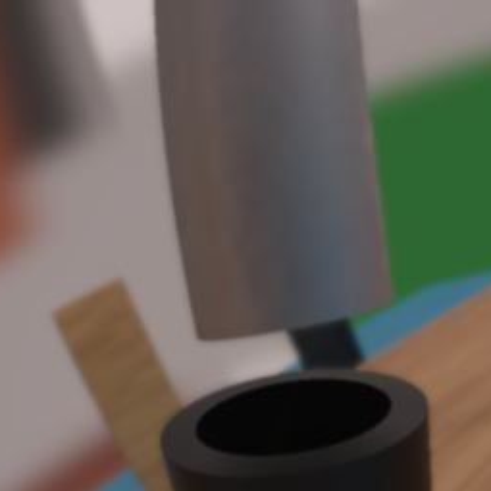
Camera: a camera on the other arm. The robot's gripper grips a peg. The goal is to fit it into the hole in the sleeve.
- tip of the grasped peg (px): (294,314)
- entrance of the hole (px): (292,411)
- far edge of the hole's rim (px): (289,380)
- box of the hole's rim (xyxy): [195, 378, 391, 456]
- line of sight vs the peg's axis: 83°
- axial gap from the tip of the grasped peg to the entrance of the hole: 12.0 mm
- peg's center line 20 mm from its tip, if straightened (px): (283,153)
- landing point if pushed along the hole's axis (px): (304,403)
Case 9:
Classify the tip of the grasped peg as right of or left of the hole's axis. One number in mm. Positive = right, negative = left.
1.6
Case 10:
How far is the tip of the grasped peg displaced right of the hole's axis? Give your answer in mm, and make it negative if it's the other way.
1.6
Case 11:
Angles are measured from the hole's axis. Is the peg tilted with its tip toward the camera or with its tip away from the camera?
It's tilted 4° with its tip toward the camera.
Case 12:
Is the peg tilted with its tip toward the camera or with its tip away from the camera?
It's tilted 4° with its tip toward the camera.
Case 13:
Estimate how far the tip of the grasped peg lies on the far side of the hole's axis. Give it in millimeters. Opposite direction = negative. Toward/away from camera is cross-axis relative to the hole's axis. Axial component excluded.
2.1
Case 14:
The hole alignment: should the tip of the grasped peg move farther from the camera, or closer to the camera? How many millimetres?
2.1 mm closer
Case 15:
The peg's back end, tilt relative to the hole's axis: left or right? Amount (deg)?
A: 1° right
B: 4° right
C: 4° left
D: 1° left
C
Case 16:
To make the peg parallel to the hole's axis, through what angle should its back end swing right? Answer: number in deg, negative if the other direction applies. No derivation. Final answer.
4
